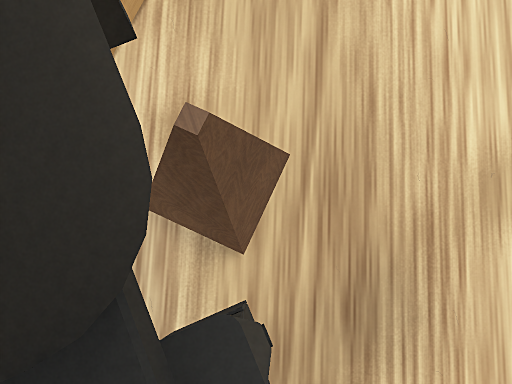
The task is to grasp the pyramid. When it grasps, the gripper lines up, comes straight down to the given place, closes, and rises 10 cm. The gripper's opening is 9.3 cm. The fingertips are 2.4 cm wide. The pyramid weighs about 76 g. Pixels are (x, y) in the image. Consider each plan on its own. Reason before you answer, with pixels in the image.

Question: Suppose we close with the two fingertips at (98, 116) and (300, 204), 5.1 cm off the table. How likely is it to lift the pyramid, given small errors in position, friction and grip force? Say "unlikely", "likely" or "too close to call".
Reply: Way in: clear.
The fingers overlap it by 4.7 cm from their tips.
Width at the pads: 3.1 cm
Once gripped, the pads press on it about 15° from head-on.
Weight: about 76 g
Center of mass: (211, 168), 0.3 cm horizontally from the middle of where it's gripped
The pads can hold that.
Answer: likely

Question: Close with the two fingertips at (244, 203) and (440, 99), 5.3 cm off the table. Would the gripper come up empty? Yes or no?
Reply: Way in: a finger hits the pyramid at (212, 173).
Answer: Yes

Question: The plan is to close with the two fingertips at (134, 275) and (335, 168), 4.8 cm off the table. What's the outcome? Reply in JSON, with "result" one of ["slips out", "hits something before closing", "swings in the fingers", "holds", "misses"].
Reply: Way in: clear.
The fingers overlap it by 1.4 cm from their tips.
They meet a corner or a slope.
That's too steep for friction to hold.
Answer: {"result": "slips out"}
